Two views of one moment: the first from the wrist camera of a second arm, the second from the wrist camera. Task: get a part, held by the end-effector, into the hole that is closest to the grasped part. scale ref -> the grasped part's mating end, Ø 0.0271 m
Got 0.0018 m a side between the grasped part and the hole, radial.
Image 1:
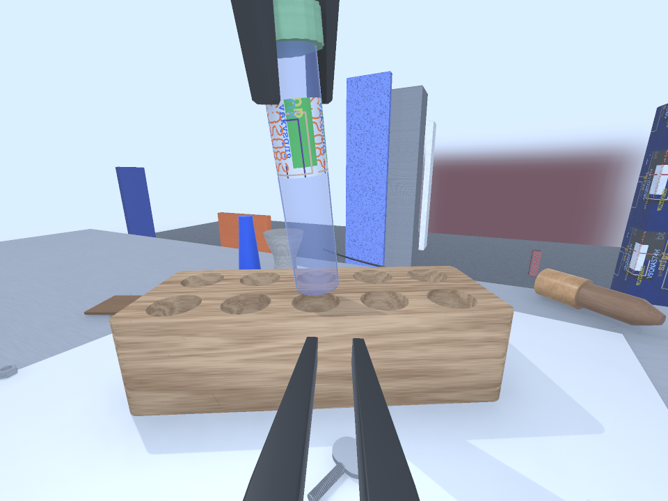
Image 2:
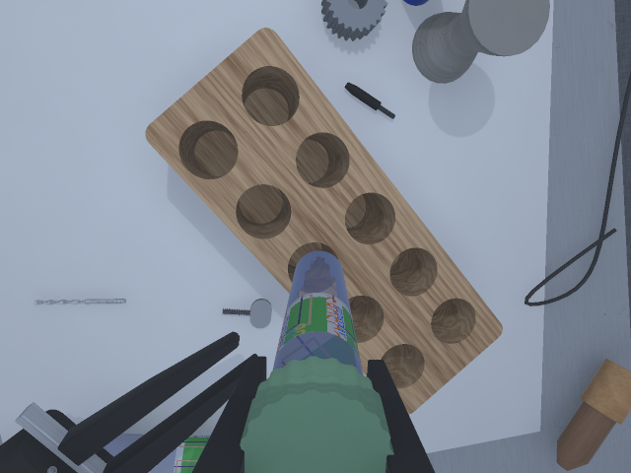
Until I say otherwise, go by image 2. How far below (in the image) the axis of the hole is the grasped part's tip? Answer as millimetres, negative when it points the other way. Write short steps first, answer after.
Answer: Leading end at [318, 273], hole at [313, 268]
Gap along the axis ≈ 10.7 mm
Pushed straight in, it lands at [315, 269]
Its miss has a component of 1.0 px toward the bottom of the picture
Scale that way ≈ 1.66 px/mm
Offset = 1.0 / 1.66 = 0.6 mm
Answer: +0.6

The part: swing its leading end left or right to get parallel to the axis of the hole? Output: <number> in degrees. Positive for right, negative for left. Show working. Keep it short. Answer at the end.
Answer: Leading end at [318, 273]
50 mm back along its center line: [318, 307]
If it were straight, that would be at [338, 304]
The difference has a component of 19.5 px left
At about 2.25 px/mm, that's 19.5 / 2.25 = 8.7 mm
Its back end leans asin(8.7 / 50) = 10° that way, so its leading end points right
Answer: -10

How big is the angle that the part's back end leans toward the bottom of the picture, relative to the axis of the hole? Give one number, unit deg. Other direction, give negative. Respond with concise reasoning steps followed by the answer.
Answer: Leading end at [318, 273]
50 mm back along its center line: [318, 307]
If it were straight, that would be at [338, 304]
The difference has a component of 2.9 px toward the bottom of the picture
At about 2.18 px/mm, that's 2.9 / 2.18 = 1.3 mm
Its back end leans asin(1.3 / 50) = 1° that way, so its leading end points toward the top of the picture
Answer: +1

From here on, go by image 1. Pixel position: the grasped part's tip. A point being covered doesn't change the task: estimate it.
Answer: [317, 285]

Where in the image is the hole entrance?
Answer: [316, 301]

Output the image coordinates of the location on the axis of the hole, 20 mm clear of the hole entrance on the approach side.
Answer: [315, 271]

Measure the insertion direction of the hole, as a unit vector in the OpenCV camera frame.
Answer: [0.01, 0.97, 0.26]

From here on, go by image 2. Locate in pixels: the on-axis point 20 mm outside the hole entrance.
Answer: [319, 277]

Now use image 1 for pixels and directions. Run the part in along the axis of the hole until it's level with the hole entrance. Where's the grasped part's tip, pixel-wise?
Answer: [317, 300]

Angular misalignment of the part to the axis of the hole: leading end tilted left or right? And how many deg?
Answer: 5° right

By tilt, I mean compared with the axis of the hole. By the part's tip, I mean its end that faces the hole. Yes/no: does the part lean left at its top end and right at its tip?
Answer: yes
